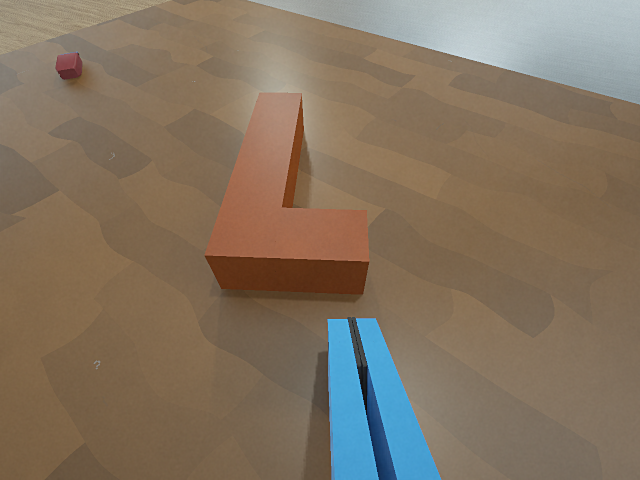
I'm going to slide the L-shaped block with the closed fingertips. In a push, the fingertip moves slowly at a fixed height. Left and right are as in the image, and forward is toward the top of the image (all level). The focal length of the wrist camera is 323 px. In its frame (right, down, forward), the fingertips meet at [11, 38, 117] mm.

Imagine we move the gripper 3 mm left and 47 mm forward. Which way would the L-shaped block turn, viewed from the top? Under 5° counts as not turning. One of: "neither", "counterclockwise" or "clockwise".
counterclockwise
